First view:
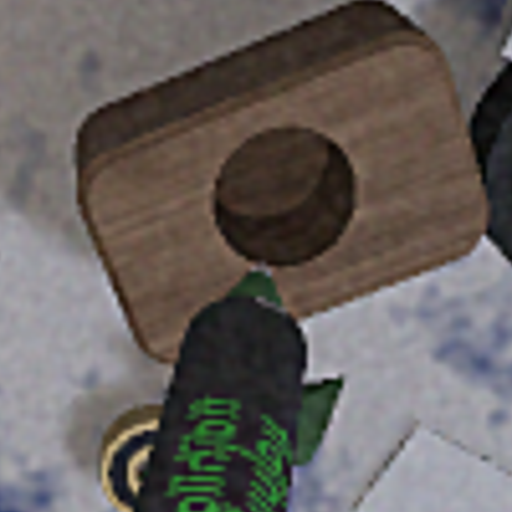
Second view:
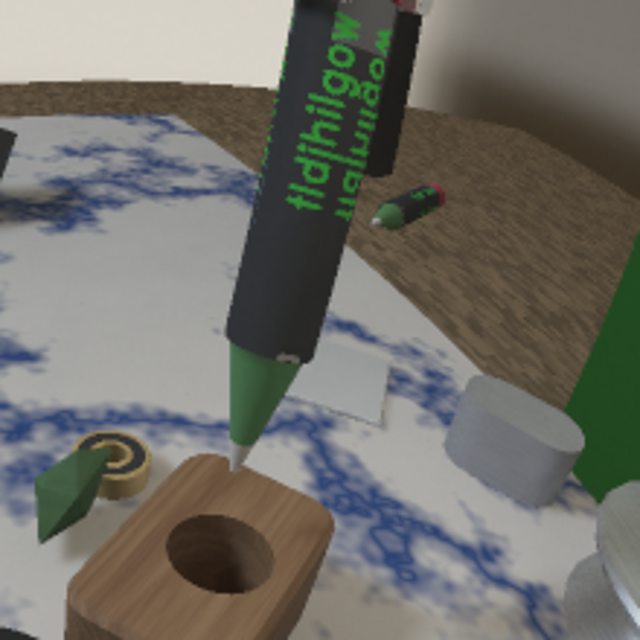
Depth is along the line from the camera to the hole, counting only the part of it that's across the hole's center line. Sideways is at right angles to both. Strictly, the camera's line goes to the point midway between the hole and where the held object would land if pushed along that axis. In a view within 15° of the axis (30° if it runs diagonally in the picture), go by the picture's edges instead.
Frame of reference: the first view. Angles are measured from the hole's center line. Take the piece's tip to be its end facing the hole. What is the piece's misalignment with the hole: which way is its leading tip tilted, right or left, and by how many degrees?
Right, 13 degrees
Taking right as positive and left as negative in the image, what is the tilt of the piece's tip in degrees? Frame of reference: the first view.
13°
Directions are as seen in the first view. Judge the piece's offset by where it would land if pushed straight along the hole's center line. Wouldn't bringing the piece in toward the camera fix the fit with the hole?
Yes
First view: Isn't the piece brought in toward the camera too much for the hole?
No
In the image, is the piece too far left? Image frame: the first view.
Yes
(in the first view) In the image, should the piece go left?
No
